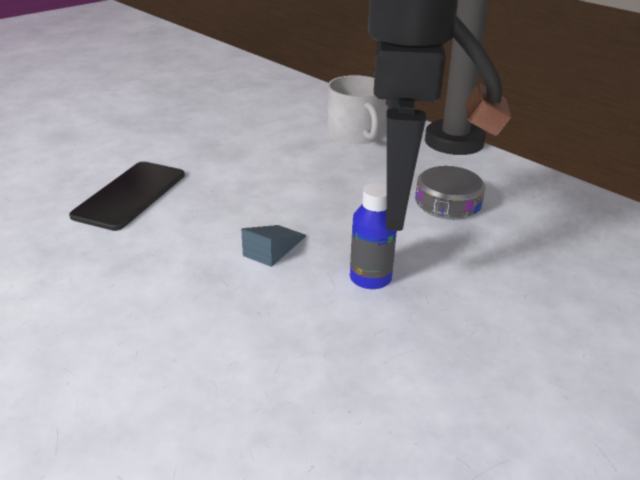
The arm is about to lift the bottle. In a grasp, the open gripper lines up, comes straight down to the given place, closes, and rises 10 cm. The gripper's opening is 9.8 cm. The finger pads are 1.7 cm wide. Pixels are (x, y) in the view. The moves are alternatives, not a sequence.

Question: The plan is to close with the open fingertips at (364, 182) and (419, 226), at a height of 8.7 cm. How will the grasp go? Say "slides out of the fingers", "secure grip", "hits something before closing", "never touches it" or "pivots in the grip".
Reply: slides out of the fingers

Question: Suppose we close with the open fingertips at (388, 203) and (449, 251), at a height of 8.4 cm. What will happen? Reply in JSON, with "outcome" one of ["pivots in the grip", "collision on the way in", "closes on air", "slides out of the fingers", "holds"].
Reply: {"outcome": "collision on the way in"}

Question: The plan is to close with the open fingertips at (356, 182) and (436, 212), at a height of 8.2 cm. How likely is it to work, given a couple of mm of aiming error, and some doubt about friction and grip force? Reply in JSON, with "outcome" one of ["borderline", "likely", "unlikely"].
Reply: {"outcome": "unlikely"}

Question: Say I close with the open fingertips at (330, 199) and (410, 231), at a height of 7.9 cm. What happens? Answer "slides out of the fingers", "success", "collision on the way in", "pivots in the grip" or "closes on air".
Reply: success

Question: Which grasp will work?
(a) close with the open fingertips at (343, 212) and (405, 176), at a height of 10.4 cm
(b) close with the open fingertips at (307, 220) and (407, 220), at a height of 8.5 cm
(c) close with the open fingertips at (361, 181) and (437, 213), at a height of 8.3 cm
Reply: (a)

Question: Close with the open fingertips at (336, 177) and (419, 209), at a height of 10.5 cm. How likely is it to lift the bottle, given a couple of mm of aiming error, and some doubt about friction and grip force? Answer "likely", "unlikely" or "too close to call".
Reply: too close to call

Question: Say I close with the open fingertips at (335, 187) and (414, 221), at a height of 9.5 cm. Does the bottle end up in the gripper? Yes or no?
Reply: Yes

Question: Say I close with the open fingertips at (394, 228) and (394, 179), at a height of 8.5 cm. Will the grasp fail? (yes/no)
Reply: yes
